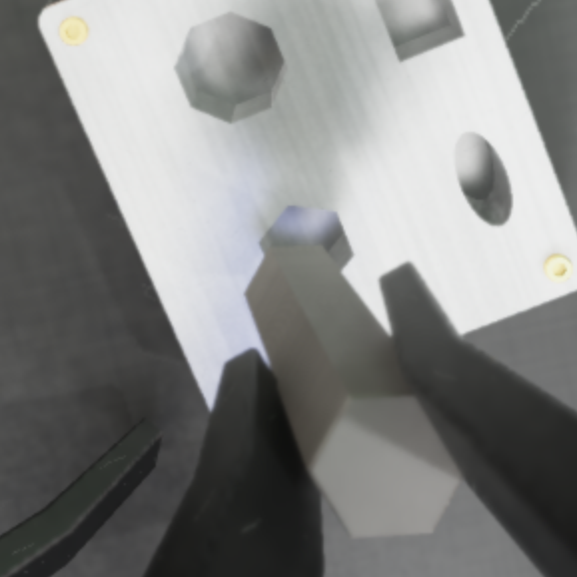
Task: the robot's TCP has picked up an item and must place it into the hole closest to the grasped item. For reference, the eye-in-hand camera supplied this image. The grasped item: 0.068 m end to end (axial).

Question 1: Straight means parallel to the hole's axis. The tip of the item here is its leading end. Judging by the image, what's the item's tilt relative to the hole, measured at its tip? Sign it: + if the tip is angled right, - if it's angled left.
-8°
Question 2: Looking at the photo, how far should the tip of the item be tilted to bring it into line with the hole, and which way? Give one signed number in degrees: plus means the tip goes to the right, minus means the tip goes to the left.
8°
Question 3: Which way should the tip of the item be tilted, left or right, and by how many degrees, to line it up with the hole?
Right, 8 degrees
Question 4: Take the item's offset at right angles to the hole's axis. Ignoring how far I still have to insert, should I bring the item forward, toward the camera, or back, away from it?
I should bring it forward.
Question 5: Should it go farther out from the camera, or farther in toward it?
Farther in toward the camera, 1.3 mm.
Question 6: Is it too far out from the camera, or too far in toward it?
Too far out from the camera, 1.3 mm.
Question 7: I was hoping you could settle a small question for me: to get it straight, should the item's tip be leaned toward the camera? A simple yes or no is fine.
Yes
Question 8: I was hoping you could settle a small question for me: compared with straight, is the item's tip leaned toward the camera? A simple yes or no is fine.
No
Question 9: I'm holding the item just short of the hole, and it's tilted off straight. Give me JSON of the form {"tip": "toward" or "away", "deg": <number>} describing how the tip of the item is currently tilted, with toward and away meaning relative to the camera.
{"tip": "away", "deg": 5}
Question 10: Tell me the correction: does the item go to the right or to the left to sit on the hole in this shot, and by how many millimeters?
To the right, 2.2 millimeters
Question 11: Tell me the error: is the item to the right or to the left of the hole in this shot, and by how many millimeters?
To the left, 2.2 millimeters
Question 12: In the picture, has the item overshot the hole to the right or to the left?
It has overshot to the left.
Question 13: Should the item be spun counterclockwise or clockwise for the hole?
Clockwise
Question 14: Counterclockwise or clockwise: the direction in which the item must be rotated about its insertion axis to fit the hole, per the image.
clockwise
